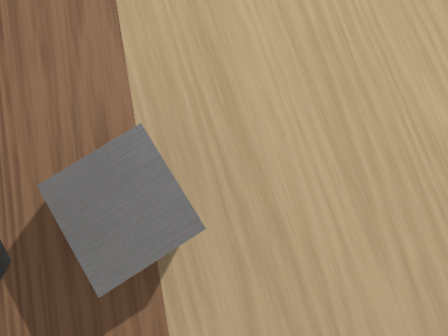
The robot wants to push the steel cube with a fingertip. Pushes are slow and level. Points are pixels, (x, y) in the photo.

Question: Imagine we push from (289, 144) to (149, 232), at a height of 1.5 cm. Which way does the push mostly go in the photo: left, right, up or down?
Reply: left

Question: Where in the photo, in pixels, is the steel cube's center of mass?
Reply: (120, 207)

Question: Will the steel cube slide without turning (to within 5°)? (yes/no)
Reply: no
